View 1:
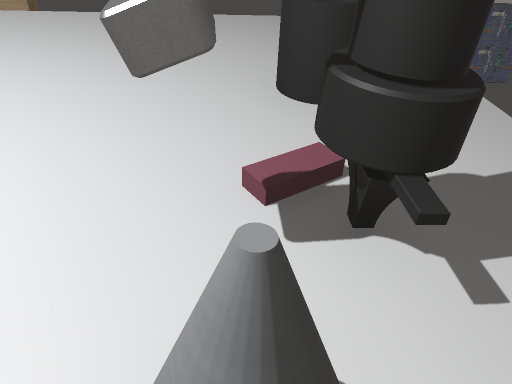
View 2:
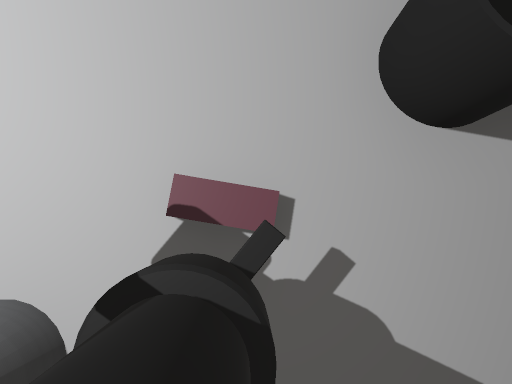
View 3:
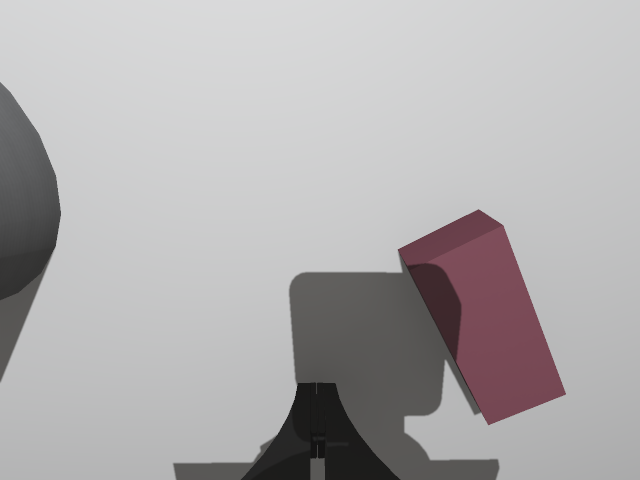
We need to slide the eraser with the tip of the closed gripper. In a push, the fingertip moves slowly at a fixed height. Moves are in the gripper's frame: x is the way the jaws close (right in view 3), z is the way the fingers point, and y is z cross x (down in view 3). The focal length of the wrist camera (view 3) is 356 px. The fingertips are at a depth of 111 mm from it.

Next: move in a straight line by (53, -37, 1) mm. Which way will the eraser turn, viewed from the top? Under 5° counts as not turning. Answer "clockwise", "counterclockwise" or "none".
clockwise

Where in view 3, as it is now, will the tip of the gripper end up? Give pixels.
(508, 292)

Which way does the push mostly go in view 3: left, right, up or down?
right

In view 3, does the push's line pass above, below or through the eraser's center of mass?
Above it

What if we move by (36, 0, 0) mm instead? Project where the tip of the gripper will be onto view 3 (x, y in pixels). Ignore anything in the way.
(428, 394)

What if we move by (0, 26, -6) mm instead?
(315, 469)
